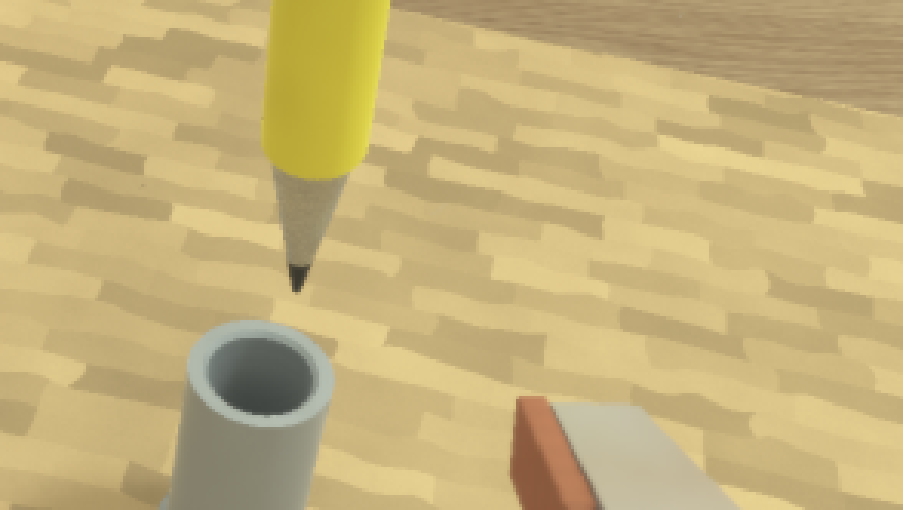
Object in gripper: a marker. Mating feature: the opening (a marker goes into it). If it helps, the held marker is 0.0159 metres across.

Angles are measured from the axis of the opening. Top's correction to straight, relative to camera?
11° away from the camera.

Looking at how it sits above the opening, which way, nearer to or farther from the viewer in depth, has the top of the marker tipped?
Toward the viewer

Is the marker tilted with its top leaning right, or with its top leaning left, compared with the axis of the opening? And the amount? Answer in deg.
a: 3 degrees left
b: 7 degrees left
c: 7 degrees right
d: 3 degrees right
a

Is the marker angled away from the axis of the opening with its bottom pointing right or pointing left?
right

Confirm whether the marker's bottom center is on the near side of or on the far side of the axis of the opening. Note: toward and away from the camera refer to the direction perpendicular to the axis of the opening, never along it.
near side

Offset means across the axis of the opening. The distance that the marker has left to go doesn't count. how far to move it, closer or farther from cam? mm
farther, 5.1 mm
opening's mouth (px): (261, 371)
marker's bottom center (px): (296, 289)
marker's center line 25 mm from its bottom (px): (308, 190)
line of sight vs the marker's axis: 37 degrees
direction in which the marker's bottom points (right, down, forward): [-0.02, 0.66, 0.75]
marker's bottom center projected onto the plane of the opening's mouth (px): (275, 395)
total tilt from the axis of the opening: 11 degrees
